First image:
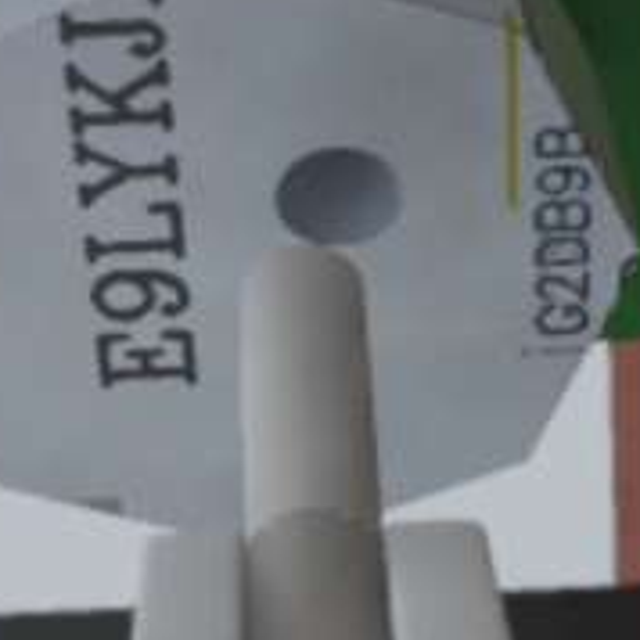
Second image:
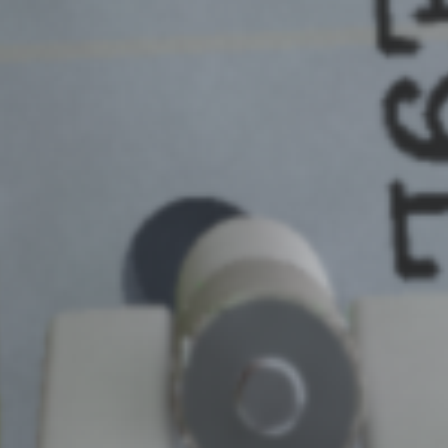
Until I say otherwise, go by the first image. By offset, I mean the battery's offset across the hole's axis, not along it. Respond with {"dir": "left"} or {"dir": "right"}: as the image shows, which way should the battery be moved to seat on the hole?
{"dir": "right"}
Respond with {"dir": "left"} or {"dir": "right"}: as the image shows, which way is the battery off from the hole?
{"dir": "left"}
